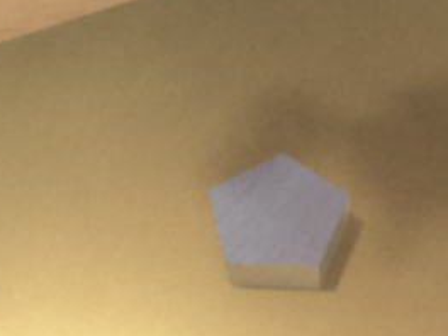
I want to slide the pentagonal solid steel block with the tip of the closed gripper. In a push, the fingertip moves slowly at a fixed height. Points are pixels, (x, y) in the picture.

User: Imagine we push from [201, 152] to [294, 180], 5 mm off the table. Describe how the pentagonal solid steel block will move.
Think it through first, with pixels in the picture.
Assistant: In the picture, it goes mostly right.
The center of mass is at [278, 224].
The push's line passes above the center of mass.
Pushing right, above the center of mass, turns it clockwise.
Answer: It slides, and turns clockwise by about 30° (seen from above).
